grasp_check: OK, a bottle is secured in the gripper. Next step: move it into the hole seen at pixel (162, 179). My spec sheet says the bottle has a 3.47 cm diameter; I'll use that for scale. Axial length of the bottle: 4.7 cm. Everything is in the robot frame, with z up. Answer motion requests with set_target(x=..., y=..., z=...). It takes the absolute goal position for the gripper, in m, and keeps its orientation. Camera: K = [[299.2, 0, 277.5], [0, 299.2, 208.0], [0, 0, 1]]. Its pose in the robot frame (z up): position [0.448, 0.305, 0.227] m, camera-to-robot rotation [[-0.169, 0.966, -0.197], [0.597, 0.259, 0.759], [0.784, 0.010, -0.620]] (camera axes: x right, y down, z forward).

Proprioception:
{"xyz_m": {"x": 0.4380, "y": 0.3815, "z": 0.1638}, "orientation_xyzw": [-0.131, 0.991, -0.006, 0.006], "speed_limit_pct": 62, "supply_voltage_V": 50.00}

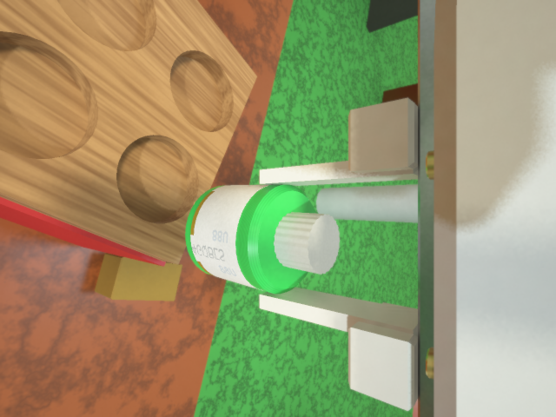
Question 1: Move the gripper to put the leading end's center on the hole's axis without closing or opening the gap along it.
set_target(x=0.4212, y=0.3666, z=0.1638)
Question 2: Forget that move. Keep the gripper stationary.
set_target(x=0.4380, y=0.3815, z=0.1638)
